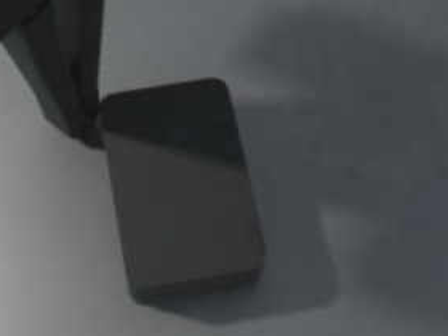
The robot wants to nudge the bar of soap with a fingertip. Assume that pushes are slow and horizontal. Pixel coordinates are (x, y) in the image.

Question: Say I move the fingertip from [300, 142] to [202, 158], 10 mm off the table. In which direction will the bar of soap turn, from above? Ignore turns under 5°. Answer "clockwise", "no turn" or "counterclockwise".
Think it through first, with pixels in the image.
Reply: In the image, it goes mostly left.
The center of mass is at [179, 188].
The push's line passes above the center of mass.
Pushing left, above the center of mass, turns it counterclockwise.
Answer: counterclockwise
